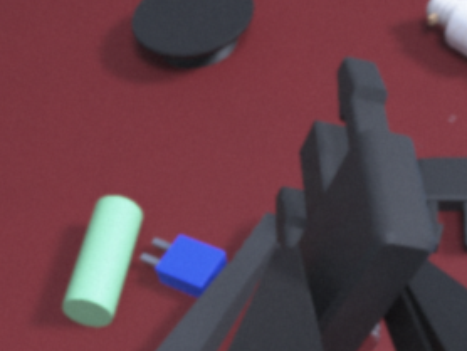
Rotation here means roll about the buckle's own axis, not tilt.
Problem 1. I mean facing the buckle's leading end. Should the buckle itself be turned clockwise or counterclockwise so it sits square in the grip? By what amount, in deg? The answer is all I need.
clockwise, 17°

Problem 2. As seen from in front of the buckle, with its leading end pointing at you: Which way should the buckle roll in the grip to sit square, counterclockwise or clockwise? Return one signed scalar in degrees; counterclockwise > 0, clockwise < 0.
-17

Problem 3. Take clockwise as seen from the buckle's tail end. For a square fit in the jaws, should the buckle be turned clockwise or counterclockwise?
counterclockwise
